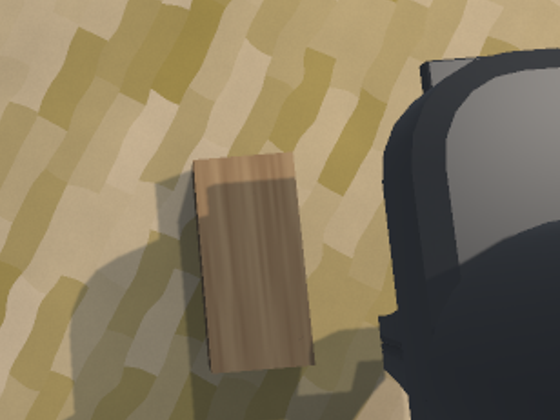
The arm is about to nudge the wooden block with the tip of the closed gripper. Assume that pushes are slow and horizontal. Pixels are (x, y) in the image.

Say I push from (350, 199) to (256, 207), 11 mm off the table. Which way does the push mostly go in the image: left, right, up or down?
left

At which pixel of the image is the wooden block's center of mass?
(249, 261)

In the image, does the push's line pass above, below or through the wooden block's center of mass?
Above it

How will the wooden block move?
It slides, and turns counterclockwise by about 25° (seen from above).
